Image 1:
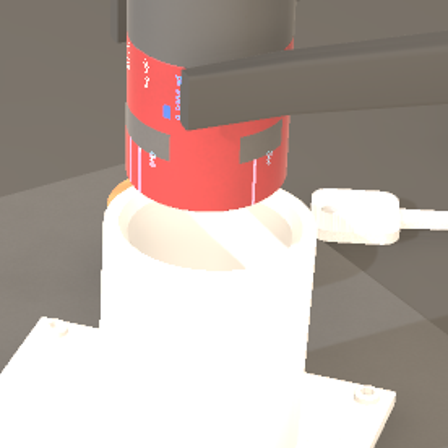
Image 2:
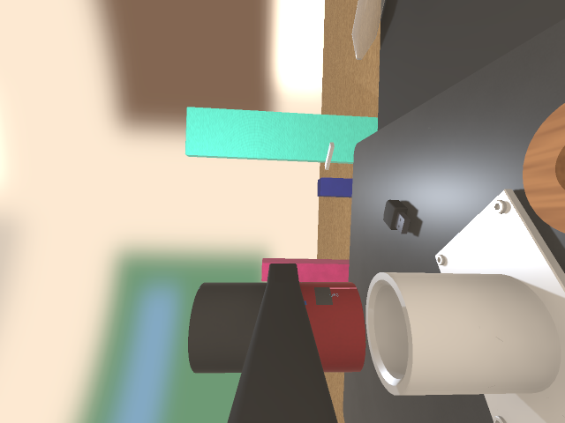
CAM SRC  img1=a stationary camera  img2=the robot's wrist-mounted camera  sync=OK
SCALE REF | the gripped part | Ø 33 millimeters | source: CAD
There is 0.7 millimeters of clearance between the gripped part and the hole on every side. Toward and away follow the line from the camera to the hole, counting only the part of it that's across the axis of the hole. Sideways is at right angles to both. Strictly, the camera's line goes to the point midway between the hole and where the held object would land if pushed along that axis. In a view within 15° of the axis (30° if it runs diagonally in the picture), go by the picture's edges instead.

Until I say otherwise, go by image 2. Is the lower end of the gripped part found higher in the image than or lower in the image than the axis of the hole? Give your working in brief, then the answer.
Tip at [354, 324], hole at [384, 329]
Gap along the axis ≈ 12.1 mm
Pushed straight in, it lands at [384, 324]
Its miss has a component of 4.5 px toward the top of the picture
Scale that way ≈ 2.71 px/mm
Offset = 4.5 / 2.71 = 1.7 mm
=> higher
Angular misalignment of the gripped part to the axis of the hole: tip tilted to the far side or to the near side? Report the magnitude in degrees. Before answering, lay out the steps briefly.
If it were straight, the gripped part would be seen about 73° from end-on
It's seen about 77° from end-on
Its back end leans 77 - 73 = 4° to the far side, so its tip points to the near side
=> 4 degrees to the near side
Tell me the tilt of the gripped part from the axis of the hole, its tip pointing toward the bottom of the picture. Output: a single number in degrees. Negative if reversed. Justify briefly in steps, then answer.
Tip at [354, 324]
50 mm back along its center line: [228, 325]
If it were straight, that would be at [227, 324]
The difference has a component of 0.7 px toward the bottom of the picture
At about 2.76 px/mm, that's 0.7 / 2.76 = 0.3 mm
Its back end leans asin(0.3 / 50) = 0° that way
=> 0
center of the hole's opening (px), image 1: [210, 223]
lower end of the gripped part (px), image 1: [206, 170]
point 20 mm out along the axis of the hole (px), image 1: [216, 136]
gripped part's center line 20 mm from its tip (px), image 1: [208, 83]
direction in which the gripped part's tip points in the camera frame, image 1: [0.00, 0.75, 0.67]
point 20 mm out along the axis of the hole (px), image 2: [335, 329]
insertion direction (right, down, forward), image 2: [1.00, 0.03, 0.07]
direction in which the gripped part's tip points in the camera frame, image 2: [1.00, 0.00, 0.02]
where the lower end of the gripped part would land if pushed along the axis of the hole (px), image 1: [203, 222]
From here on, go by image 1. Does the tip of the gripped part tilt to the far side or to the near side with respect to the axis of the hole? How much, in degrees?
3 degrees to the far side
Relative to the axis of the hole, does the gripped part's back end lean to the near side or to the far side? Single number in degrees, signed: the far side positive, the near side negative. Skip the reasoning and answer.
-3
